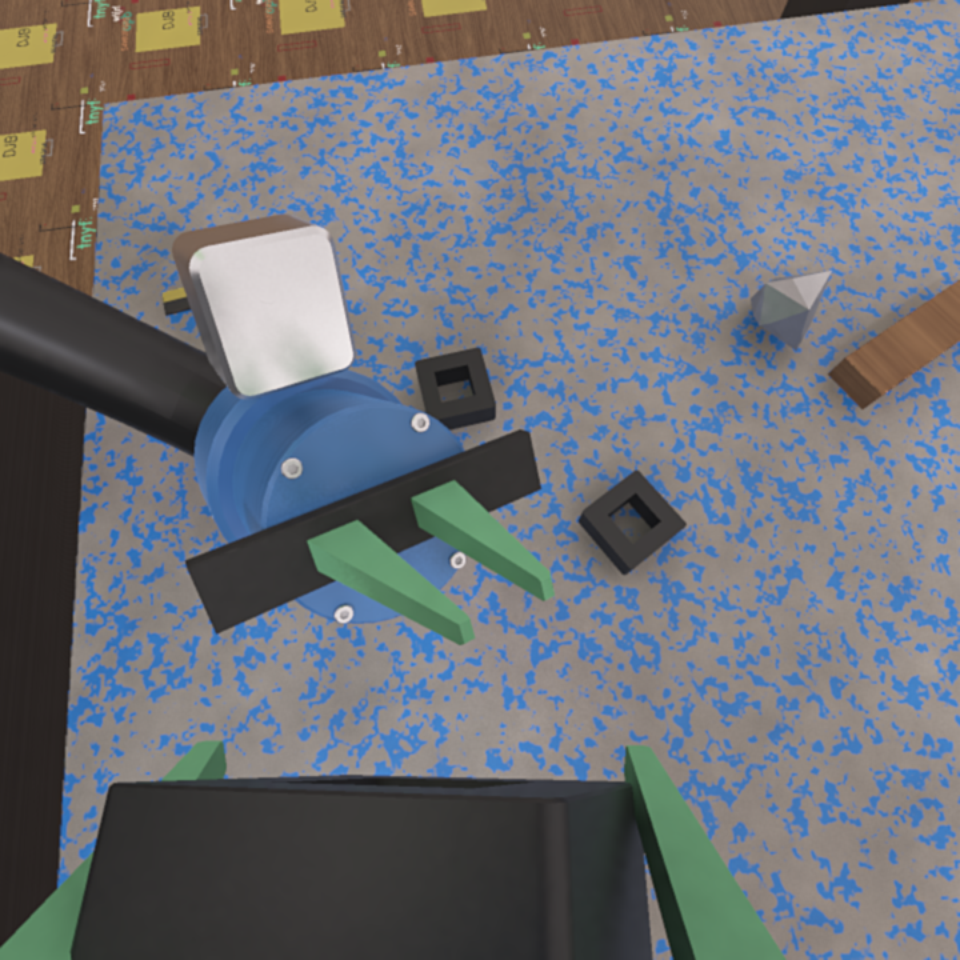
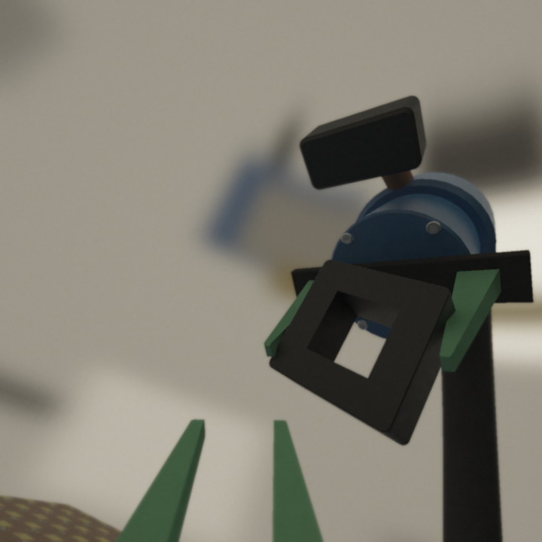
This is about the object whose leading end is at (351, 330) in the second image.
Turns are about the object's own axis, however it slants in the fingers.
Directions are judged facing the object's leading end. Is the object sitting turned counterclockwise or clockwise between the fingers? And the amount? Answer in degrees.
20° clockwise
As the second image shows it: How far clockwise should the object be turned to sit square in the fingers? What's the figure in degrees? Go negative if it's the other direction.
-20
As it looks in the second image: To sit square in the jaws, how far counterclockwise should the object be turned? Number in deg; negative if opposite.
20
